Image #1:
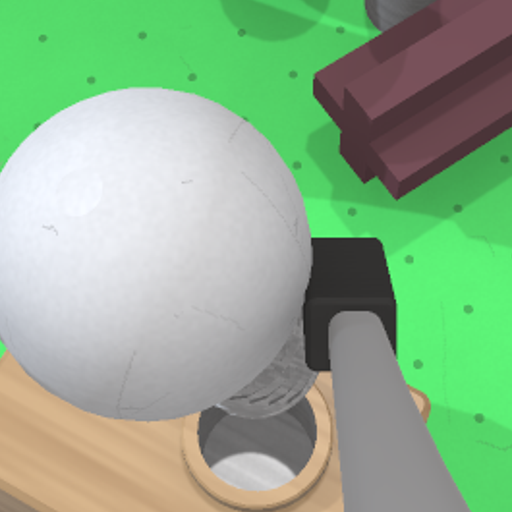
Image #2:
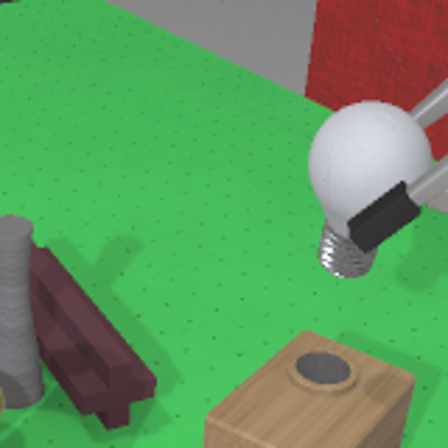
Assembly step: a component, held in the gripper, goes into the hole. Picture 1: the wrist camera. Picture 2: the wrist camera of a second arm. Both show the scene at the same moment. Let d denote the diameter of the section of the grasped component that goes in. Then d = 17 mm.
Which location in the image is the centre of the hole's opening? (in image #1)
(257, 430)
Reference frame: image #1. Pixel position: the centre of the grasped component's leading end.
(260, 352)
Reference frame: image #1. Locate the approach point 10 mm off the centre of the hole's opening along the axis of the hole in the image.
(256, 411)
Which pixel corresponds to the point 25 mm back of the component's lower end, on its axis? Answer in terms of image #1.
(188, 289)
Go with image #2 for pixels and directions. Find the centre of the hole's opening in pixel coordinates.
(323, 367)
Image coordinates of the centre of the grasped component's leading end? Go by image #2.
(345, 258)
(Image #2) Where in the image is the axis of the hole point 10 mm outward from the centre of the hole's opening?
(327, 341)
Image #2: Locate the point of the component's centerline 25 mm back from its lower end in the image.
(361, 197)
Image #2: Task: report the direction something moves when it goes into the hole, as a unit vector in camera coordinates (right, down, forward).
[-0.12, 0.81, 0.58]
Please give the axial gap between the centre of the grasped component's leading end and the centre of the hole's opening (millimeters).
39.2
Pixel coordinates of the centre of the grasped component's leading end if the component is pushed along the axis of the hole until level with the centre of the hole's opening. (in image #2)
(326, 366)
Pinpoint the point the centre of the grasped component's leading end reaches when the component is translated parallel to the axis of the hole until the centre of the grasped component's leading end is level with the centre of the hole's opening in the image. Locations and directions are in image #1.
(263, 437)
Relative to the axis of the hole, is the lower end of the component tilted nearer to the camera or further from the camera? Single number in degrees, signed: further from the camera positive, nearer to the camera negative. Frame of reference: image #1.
+1
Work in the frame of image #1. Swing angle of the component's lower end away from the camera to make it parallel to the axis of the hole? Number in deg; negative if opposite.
-1
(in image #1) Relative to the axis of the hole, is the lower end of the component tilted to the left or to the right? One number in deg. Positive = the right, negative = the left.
+17
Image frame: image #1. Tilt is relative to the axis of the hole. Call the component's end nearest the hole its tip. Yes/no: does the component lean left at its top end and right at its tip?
yes
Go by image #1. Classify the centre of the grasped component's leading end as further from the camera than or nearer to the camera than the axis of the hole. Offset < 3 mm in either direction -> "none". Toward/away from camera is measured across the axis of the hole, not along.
none
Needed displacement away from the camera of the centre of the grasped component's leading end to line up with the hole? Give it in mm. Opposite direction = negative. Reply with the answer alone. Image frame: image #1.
+1.1
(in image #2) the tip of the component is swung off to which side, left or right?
left
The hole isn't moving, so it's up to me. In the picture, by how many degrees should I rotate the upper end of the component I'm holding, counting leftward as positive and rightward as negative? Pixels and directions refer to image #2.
4°
